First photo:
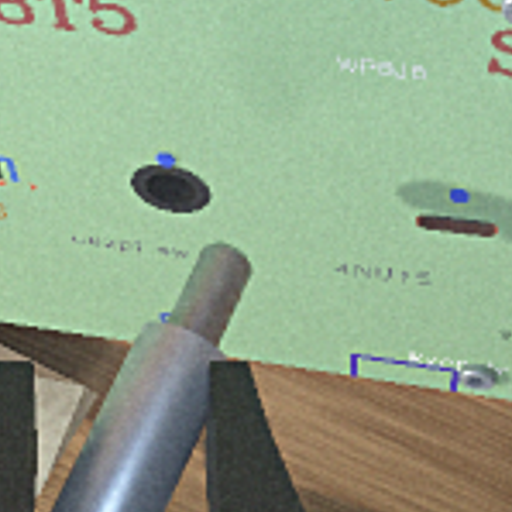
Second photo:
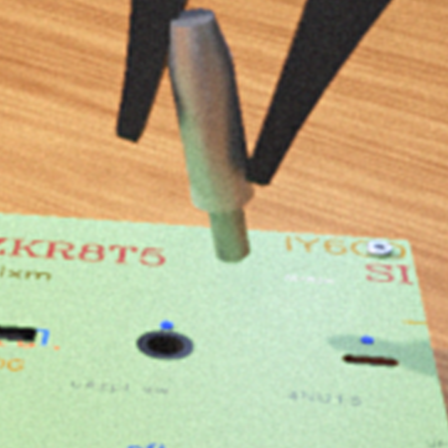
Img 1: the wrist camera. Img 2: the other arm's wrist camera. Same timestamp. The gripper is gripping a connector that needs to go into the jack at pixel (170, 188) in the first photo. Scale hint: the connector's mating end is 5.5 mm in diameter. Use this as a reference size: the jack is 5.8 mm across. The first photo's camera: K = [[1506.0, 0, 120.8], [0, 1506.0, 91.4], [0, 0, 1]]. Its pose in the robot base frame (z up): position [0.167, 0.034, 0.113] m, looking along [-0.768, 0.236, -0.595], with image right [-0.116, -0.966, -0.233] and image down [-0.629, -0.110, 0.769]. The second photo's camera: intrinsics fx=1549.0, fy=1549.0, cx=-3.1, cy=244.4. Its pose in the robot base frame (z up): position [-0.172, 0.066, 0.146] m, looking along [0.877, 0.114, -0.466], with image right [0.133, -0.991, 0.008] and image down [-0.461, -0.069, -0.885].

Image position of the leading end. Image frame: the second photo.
(233, 256)

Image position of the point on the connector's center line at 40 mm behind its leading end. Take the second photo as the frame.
(192, 19)

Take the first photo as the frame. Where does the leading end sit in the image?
(230, 253)

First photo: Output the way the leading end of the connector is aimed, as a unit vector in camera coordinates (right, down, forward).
[0.43, -0.78, 0.46]

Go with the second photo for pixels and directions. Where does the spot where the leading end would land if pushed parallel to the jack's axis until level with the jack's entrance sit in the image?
(227, 324)

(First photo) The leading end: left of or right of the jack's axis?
Right

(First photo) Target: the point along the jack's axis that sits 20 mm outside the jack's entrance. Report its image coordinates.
(128, 347)

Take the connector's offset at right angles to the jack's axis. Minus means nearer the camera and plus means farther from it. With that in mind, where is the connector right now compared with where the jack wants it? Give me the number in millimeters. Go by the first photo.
-9.5 mm

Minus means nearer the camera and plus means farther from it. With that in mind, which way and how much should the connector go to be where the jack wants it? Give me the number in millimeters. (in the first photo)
+9.5 mm

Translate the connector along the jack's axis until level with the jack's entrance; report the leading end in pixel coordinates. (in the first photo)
(252, 157)

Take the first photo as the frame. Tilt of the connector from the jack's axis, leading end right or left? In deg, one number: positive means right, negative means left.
11

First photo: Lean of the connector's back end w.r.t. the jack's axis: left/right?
Left

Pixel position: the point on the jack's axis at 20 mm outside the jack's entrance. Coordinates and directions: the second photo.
(173, 229)

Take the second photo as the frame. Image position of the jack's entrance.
(165, 345)

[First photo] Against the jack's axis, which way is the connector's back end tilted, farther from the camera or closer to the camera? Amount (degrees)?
Farther, 8°

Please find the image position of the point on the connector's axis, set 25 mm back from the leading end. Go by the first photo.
(123, 478)
